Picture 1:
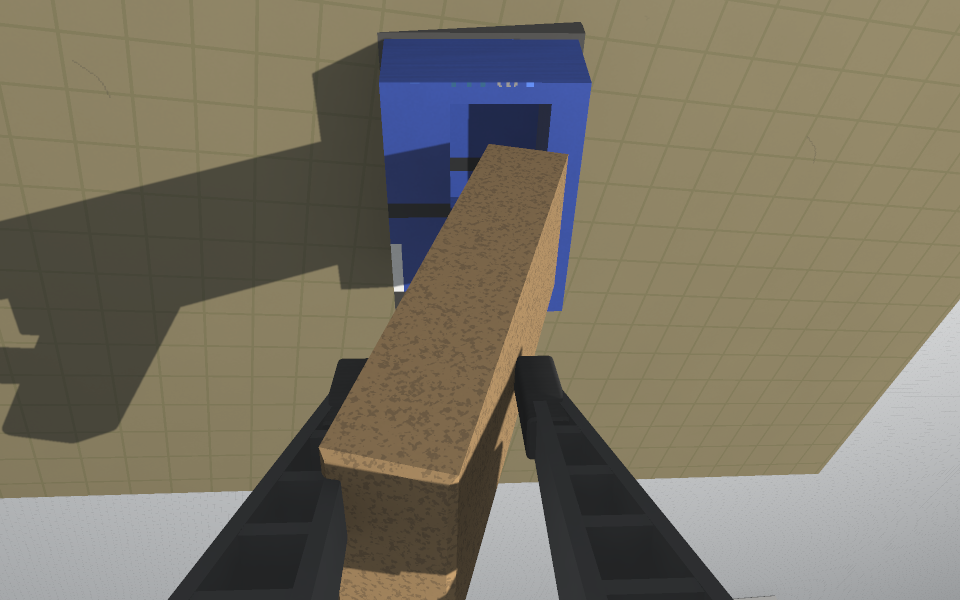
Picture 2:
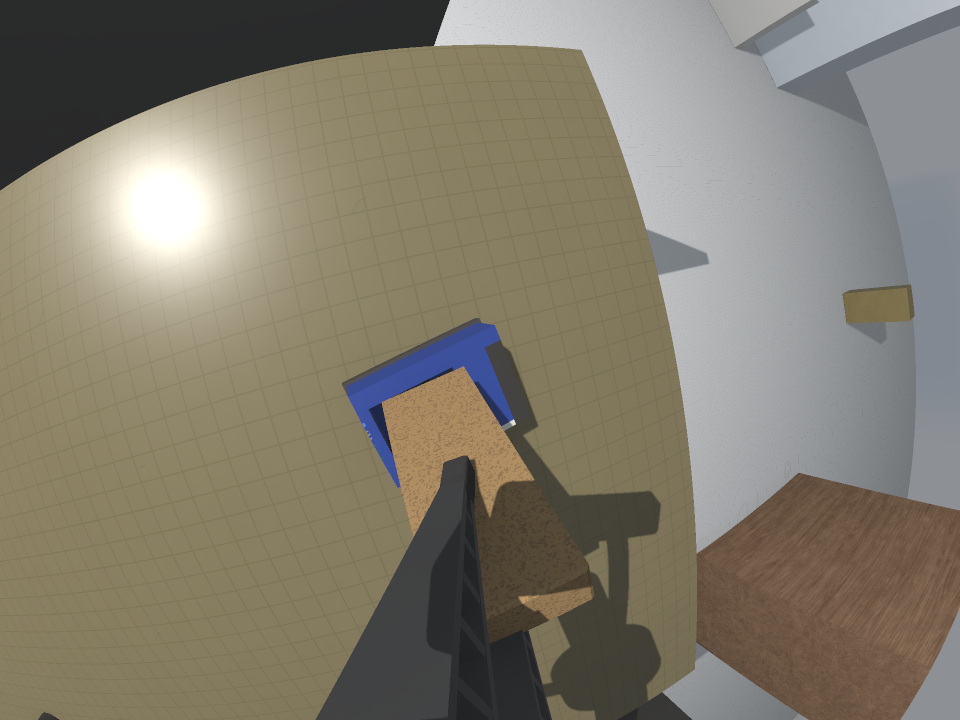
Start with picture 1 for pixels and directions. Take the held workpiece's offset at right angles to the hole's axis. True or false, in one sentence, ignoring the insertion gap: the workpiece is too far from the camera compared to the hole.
True, it is too far from the camera.
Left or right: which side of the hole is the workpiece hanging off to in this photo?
right
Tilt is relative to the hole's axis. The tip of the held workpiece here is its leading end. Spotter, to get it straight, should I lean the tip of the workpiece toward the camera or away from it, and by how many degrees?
Toward the camera, 10°
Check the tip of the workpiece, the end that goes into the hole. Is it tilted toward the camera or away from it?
Away from it
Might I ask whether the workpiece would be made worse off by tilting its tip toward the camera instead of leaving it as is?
No
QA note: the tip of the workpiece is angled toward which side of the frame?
Right
